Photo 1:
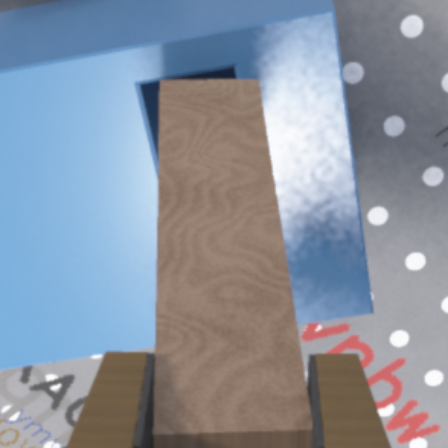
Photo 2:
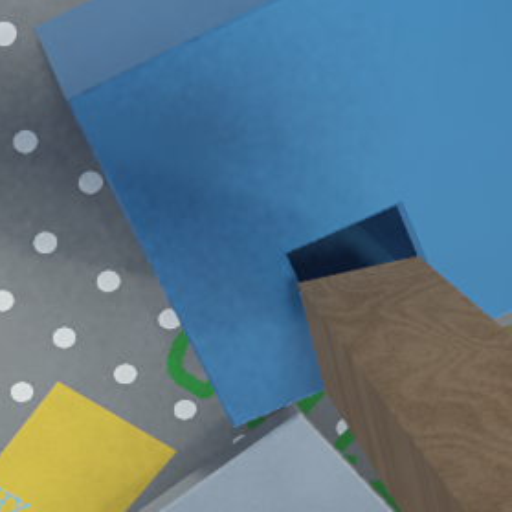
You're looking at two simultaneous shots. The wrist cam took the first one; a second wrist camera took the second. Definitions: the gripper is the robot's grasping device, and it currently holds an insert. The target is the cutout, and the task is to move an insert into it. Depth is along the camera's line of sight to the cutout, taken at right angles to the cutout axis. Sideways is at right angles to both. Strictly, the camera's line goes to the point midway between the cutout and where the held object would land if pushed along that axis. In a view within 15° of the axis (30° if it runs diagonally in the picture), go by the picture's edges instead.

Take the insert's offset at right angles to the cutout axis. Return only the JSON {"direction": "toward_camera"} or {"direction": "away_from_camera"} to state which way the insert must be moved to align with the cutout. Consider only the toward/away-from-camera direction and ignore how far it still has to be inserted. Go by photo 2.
{"direction": "toward_camera"}
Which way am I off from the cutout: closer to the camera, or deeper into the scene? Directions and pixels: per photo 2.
Deeper into the scene.
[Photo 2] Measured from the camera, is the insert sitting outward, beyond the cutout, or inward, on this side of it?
Outward
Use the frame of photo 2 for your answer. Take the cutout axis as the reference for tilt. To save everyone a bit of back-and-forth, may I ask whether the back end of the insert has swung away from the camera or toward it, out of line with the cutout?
Toward
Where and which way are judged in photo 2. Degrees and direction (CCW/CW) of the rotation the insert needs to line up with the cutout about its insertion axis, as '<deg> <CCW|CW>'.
10.7 CCW
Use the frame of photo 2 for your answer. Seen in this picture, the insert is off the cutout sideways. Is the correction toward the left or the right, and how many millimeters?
Toward the right, 4 mm
